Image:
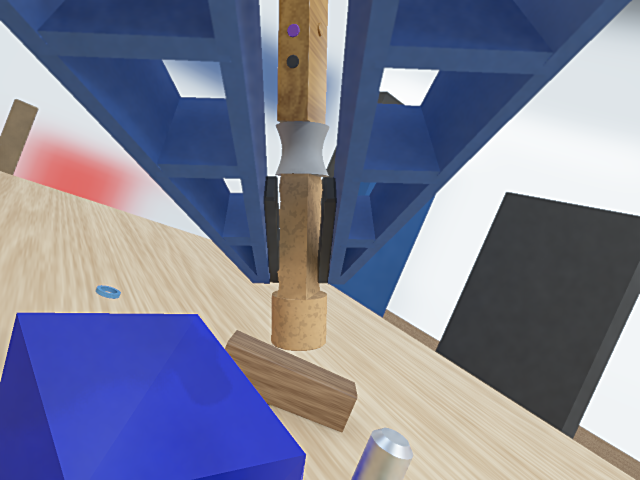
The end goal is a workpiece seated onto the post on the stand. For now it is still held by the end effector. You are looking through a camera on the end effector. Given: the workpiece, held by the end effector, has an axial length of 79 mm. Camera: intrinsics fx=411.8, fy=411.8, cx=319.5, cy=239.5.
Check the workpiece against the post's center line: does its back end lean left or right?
Left

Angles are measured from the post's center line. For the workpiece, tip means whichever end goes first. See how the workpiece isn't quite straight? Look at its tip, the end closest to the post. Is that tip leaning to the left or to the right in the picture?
Right

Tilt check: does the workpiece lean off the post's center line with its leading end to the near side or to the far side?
Far side

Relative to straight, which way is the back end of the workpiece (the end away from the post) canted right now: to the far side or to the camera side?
Camera side

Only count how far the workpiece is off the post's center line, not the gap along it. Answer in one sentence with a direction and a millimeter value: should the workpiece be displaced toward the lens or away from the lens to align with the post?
It should be displaced 14.7 mm toward the lens.

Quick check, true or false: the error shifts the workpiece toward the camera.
False

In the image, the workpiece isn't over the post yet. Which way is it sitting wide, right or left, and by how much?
Left, 25.3 mm

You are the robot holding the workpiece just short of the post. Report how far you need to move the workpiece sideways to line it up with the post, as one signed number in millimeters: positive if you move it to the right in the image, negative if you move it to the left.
+25.3 mm

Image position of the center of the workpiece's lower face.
(298, 342)

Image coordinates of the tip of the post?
(395, 436)

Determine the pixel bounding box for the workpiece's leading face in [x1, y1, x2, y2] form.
[271, 333, 325, 351]

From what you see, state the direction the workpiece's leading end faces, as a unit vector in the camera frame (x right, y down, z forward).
[-0.02, 1.00, 0.08]

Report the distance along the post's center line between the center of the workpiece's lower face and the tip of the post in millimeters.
3.6 mm

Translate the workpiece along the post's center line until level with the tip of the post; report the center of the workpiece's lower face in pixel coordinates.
(292, 356)

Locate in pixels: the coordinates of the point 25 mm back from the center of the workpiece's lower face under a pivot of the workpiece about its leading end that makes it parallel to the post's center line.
(341, 241)
